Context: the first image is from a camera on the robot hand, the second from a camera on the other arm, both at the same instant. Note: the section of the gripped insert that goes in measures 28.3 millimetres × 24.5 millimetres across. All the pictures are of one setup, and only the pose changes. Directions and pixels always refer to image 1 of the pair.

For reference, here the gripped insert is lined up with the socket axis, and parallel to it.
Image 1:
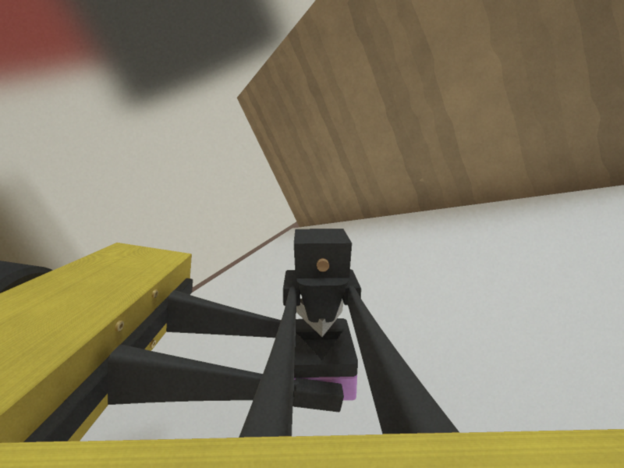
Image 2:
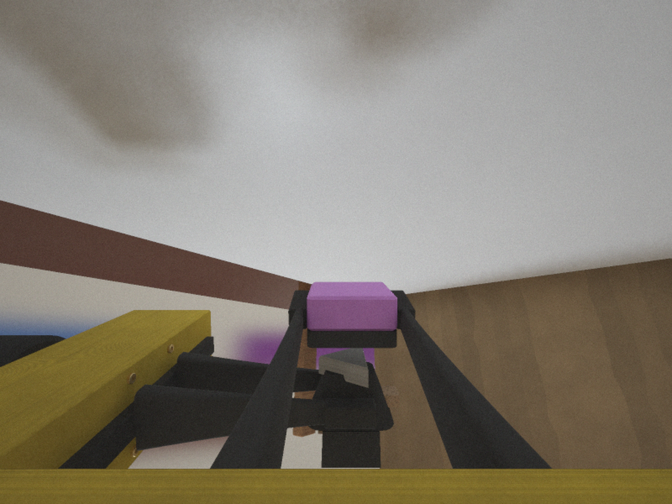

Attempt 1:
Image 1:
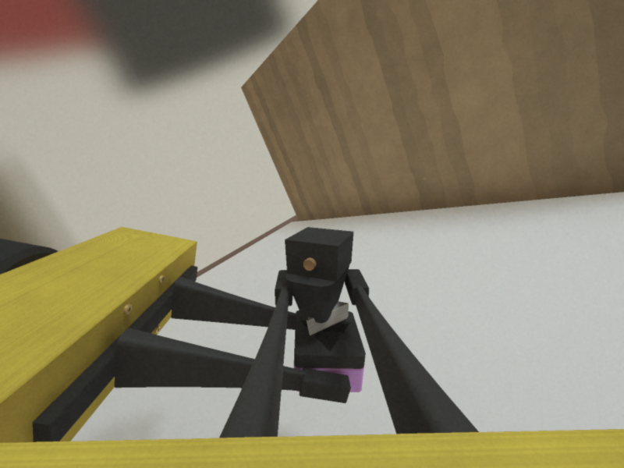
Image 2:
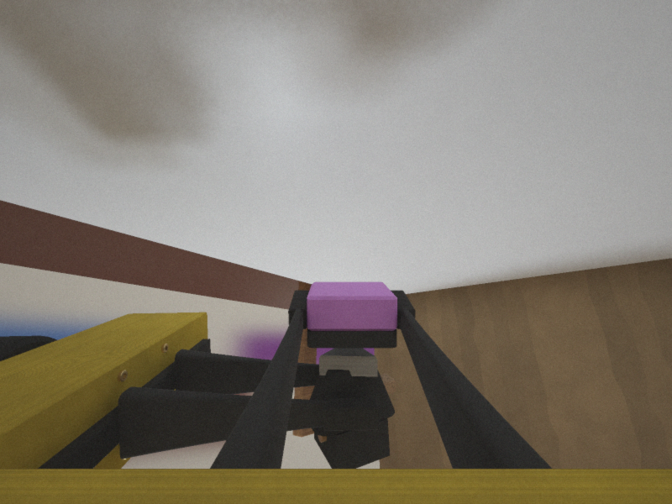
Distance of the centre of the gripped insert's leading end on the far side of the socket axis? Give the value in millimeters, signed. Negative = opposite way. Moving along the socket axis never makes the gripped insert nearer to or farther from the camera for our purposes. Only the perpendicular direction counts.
-1
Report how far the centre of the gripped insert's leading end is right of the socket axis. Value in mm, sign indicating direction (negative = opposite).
-4
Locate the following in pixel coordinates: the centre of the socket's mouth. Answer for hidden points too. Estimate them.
[326, 330]

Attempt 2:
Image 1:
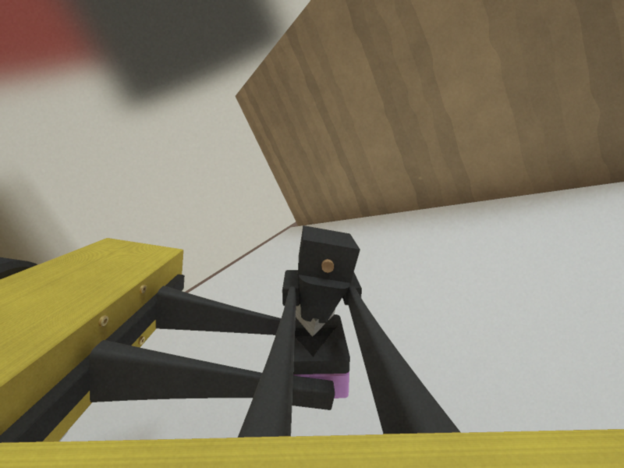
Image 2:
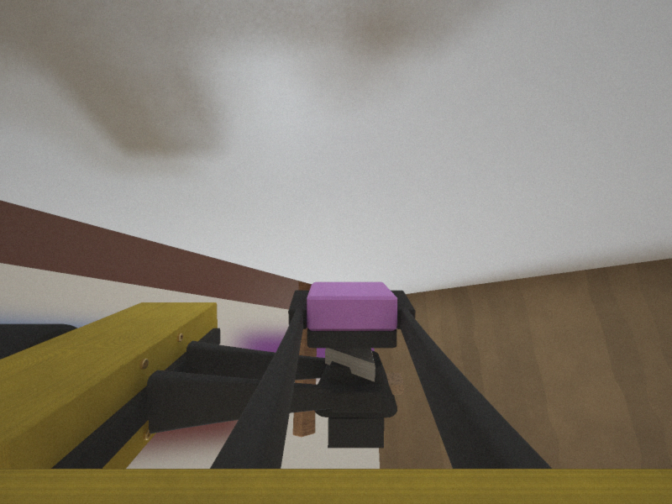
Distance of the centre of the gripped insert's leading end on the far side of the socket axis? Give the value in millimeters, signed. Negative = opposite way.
3
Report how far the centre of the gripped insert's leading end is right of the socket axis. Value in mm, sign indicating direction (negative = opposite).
0
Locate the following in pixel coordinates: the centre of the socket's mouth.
[312, 334]
